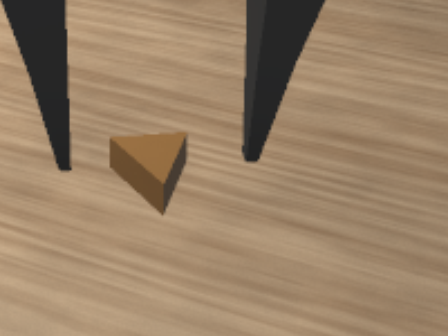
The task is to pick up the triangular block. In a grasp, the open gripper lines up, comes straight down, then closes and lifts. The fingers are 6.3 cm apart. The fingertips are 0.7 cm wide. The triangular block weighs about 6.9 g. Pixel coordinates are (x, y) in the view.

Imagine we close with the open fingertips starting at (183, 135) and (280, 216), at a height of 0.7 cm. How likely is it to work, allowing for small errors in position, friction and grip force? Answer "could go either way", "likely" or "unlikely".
unlikely
